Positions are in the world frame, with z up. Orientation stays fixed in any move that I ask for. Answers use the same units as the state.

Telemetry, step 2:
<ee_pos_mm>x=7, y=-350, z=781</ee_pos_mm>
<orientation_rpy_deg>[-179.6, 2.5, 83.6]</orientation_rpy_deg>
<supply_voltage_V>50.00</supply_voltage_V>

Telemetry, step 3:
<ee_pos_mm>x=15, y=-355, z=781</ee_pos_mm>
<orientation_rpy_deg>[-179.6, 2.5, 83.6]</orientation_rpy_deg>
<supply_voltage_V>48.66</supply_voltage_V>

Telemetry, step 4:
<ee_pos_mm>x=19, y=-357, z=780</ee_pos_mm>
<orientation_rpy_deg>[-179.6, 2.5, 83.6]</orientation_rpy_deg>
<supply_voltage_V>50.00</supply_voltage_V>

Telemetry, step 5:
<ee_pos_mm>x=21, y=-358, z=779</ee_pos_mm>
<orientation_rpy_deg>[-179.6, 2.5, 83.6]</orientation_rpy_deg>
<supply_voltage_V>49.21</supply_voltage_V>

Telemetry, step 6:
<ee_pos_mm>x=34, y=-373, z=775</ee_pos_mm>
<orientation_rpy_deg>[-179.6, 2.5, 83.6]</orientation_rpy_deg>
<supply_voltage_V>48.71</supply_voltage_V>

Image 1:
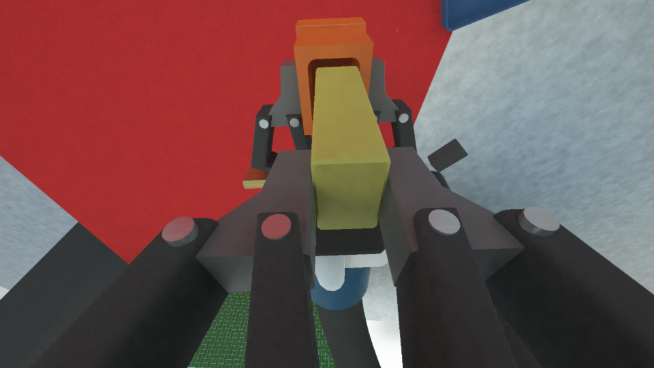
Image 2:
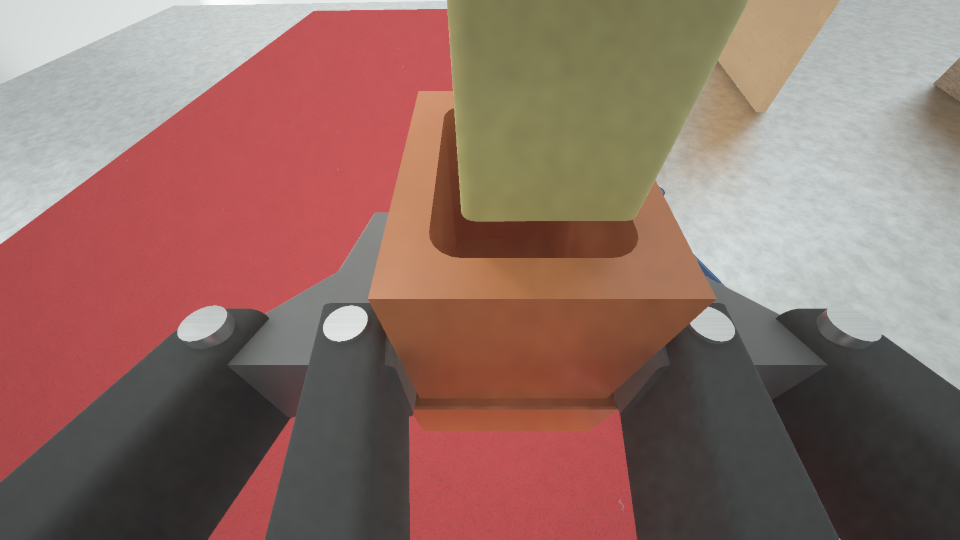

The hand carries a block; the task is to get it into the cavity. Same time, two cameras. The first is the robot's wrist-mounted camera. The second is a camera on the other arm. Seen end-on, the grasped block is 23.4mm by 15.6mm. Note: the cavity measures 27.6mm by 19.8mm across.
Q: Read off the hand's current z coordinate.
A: 775 mm
